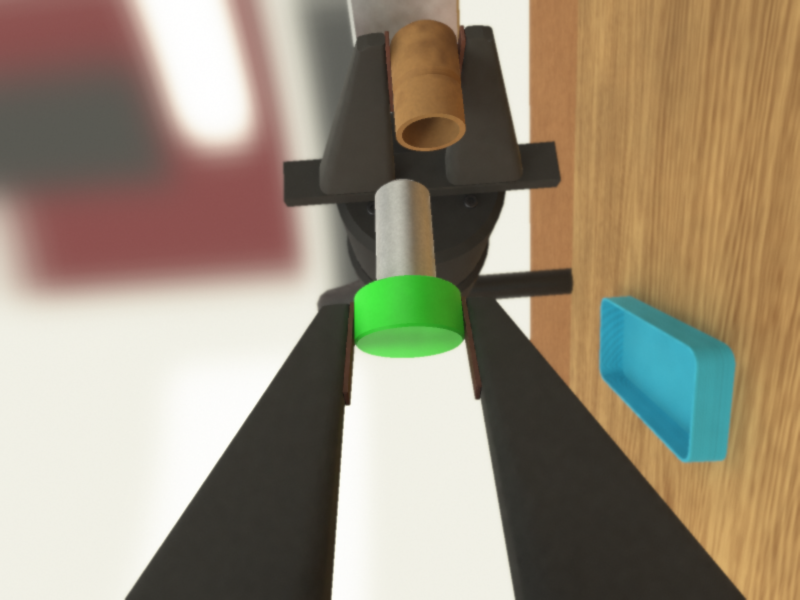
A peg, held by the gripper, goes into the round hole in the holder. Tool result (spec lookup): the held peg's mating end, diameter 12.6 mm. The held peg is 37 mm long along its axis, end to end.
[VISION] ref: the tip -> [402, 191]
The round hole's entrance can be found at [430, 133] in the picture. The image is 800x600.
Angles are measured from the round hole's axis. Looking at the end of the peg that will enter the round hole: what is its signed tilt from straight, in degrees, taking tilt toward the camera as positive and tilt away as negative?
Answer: -13.6°

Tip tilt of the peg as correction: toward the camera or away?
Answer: As correction, the tip should be tilted 13.6° toward the camera.

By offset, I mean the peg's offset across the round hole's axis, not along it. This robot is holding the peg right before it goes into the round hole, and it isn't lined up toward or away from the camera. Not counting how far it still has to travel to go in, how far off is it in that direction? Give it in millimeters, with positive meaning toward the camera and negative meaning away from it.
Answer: -4.3 mm

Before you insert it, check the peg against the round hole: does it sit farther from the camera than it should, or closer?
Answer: Farther

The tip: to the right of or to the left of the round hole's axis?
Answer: Left

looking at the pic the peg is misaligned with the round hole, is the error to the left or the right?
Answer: to the left
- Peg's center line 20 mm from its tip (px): [405, 268]
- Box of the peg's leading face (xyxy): [381, 178, 422, 203]
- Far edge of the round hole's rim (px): [430, 147]
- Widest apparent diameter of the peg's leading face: 40 px
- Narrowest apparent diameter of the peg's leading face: 25 px
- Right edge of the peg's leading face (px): [422, 190]
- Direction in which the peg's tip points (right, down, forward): [-0.04, -0.92, 0.39]
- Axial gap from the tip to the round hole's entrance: 11.4 mm
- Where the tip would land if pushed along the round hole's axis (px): [398, 146]
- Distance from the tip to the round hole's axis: 8.7 mm
